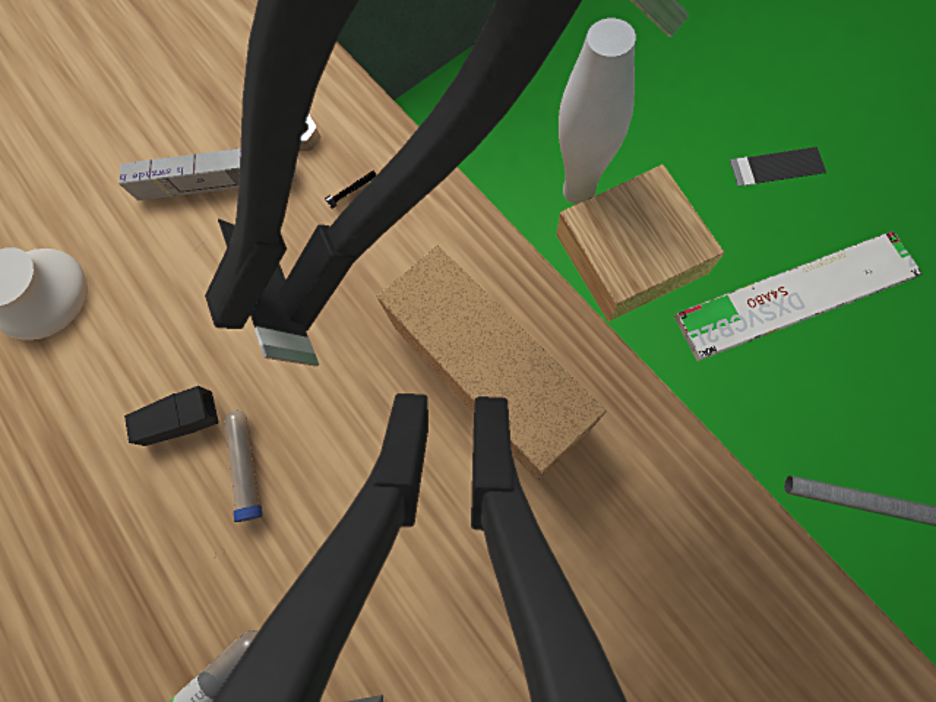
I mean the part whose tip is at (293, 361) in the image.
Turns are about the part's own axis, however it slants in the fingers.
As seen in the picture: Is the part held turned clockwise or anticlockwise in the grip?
Clockwise
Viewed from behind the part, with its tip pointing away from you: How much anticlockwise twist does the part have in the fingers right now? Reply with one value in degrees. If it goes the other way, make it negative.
14
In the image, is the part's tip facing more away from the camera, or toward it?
Toward
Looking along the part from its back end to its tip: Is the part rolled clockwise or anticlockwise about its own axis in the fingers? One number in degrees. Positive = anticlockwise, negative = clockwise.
14
